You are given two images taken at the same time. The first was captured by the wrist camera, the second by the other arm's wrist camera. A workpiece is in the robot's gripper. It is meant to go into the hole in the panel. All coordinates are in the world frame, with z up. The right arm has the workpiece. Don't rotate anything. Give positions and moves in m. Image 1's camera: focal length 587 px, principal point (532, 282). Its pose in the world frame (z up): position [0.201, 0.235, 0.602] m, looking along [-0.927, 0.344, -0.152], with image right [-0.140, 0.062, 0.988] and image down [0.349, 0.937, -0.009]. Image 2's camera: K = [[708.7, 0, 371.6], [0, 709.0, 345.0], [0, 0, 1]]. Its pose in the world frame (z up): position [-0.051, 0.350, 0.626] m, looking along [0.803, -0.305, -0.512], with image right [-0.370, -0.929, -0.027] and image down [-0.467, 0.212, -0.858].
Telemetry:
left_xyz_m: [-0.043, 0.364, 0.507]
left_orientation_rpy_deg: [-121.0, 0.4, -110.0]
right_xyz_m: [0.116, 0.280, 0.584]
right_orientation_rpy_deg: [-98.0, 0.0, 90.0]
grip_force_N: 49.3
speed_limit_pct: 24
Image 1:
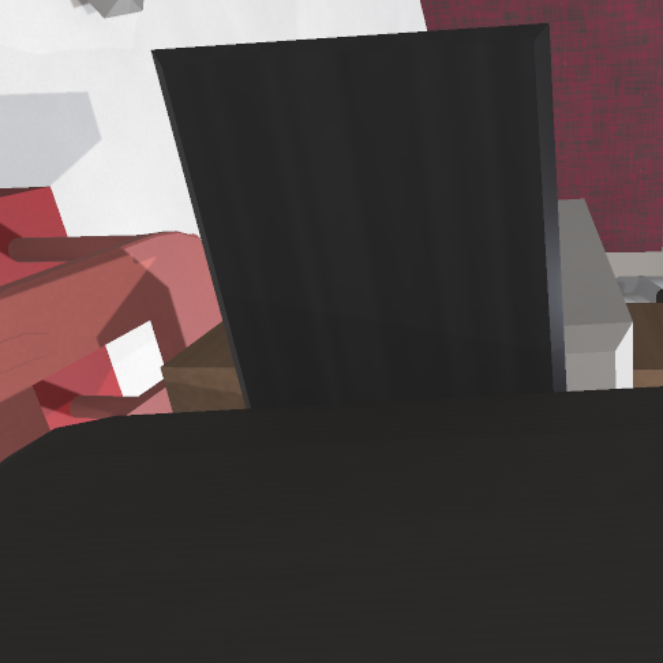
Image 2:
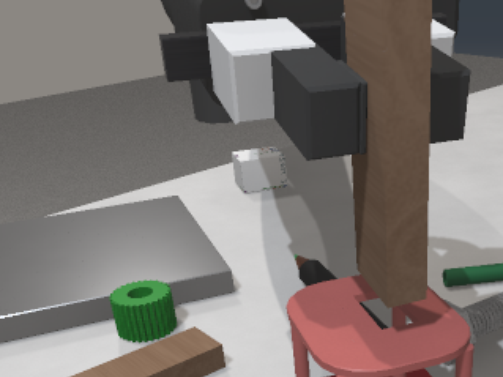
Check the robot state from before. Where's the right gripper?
[0.116, 0.280, 0.584]
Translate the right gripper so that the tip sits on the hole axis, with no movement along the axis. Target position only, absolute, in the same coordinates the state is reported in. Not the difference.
[0.123, 0.279, 0.584]
